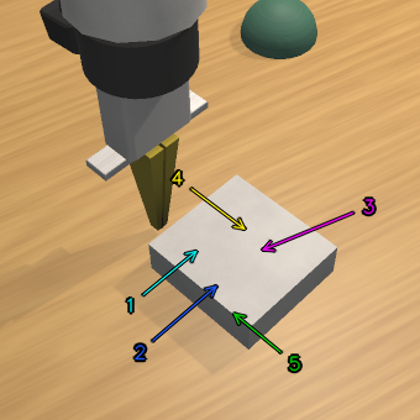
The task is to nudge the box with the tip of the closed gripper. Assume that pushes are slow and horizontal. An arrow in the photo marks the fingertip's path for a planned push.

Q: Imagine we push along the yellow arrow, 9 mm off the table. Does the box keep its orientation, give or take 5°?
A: No
